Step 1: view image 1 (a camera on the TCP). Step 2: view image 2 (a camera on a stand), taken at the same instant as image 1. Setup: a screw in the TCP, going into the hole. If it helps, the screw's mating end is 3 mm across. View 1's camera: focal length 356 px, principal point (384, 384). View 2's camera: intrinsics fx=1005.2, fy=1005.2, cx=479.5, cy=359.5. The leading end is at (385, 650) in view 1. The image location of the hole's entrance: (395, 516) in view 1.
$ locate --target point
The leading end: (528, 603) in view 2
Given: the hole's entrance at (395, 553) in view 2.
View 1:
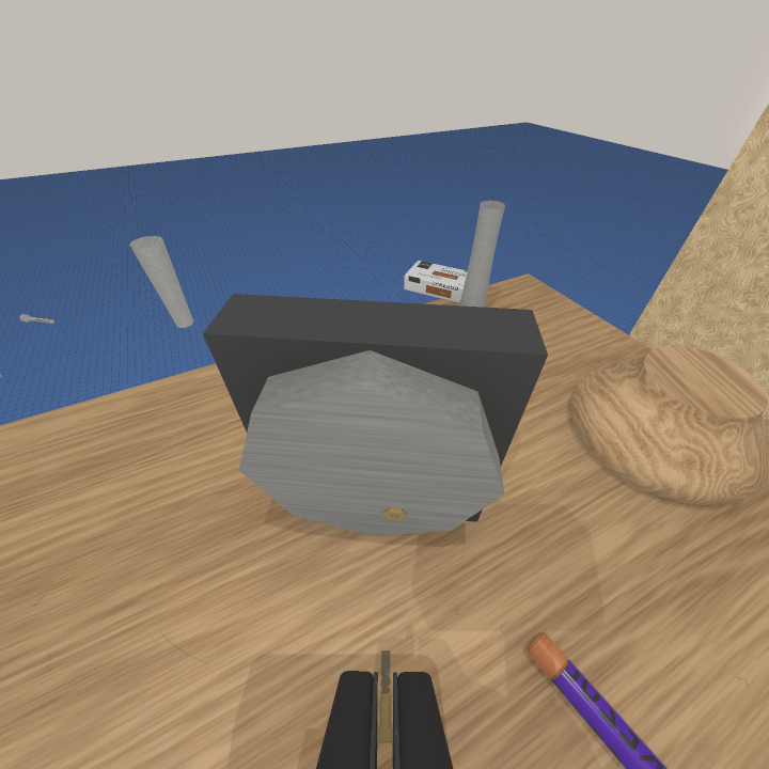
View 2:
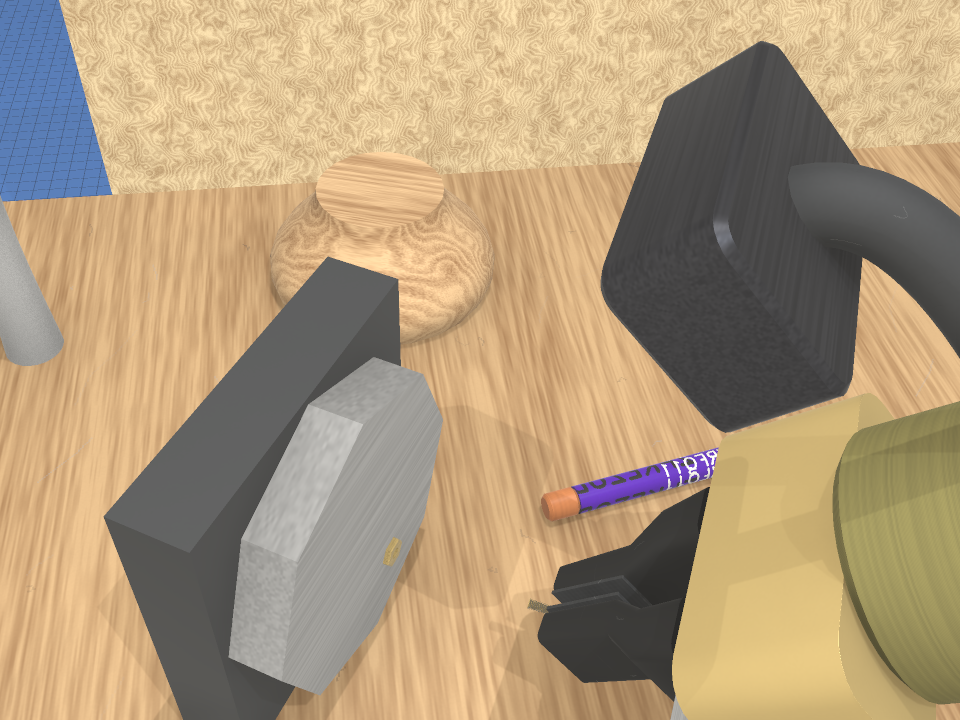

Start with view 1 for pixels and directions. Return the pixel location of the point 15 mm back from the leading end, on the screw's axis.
(385, 721)
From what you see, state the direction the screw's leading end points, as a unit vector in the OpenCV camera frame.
[0.01, -0.73, 0.68]
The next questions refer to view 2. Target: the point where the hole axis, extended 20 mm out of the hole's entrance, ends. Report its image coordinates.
(459, 578)
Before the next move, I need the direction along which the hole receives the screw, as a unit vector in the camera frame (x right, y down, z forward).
[-0.92, -0.31, 0.26]
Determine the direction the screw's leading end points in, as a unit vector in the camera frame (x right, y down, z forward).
[-0.95, -0.27, 0.18]
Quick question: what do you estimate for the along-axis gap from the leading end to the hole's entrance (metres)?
0.0406 m
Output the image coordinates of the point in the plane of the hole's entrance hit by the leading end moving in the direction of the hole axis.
(396, 550)
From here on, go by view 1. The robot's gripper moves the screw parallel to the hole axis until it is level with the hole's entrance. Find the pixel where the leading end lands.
(396, 515)
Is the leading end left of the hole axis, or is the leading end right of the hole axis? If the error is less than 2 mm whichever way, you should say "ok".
ok
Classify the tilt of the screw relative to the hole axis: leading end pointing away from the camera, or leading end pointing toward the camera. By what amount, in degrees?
toward, 2 degrees
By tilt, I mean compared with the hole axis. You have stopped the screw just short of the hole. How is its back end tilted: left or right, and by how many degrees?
Right, 5°
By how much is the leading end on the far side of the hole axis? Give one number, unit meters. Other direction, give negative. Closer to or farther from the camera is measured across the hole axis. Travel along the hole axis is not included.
-0.0008
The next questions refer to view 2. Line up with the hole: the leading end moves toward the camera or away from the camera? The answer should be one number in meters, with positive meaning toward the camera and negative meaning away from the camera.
-0.0005
